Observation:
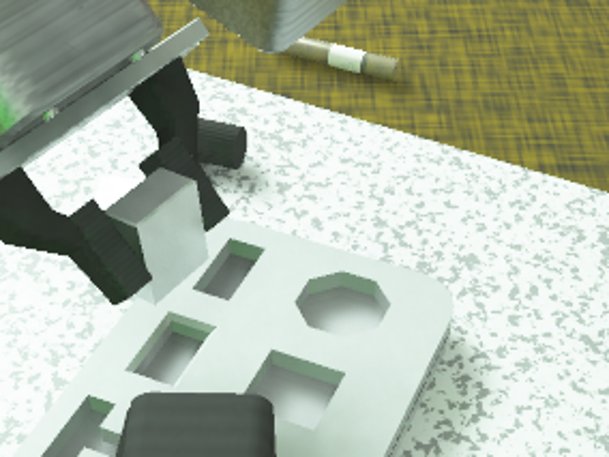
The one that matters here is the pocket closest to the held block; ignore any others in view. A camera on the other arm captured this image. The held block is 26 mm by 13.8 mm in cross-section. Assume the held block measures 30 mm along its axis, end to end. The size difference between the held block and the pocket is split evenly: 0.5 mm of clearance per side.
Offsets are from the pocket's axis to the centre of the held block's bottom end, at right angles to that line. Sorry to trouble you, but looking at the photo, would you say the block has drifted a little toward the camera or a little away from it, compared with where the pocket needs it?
away
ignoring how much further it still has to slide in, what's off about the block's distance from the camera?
it's too far
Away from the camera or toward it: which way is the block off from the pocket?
away
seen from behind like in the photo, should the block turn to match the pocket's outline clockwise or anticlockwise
anticlockwise
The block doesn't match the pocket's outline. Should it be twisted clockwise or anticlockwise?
anticlockwise
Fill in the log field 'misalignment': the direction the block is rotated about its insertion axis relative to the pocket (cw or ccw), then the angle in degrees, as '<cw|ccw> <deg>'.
cw 12
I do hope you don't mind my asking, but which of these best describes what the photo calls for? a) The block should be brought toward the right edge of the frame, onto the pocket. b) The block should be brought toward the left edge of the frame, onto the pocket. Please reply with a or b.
b
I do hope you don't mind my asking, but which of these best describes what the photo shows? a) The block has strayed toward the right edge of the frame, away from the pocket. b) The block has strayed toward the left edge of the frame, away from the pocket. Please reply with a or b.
a
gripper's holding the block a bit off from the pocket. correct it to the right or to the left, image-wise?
to the left
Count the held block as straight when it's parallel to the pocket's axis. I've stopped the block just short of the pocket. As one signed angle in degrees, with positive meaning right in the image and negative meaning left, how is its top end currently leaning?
-4°
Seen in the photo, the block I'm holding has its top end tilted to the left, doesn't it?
Yes
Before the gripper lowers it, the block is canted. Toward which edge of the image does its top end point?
Left
